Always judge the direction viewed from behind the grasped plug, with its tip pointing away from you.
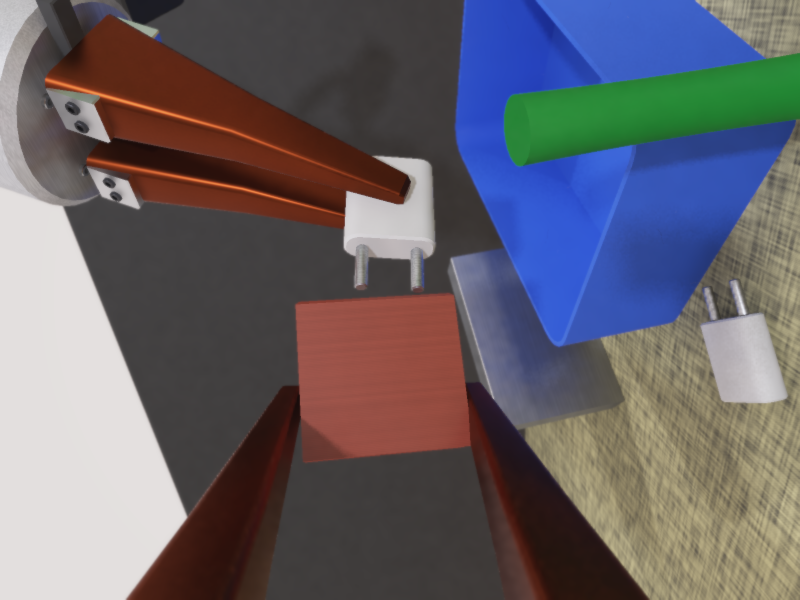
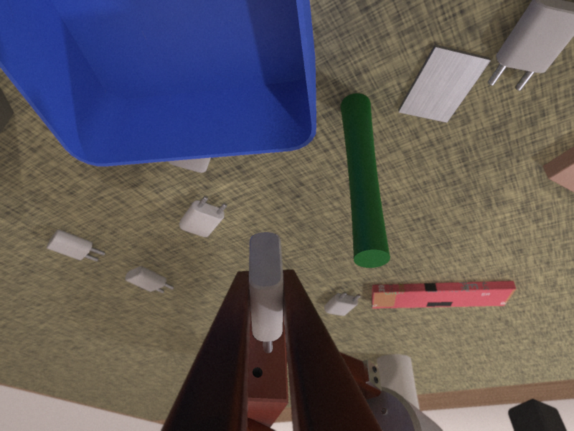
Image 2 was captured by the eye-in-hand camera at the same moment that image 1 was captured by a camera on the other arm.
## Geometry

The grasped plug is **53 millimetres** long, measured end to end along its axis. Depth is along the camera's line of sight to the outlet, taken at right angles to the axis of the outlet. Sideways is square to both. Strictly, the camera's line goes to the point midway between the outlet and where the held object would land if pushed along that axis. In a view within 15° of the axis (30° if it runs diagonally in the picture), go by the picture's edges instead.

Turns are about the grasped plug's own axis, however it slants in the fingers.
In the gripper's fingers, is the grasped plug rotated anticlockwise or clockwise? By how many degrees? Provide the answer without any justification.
0°

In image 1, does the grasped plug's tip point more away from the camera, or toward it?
toward
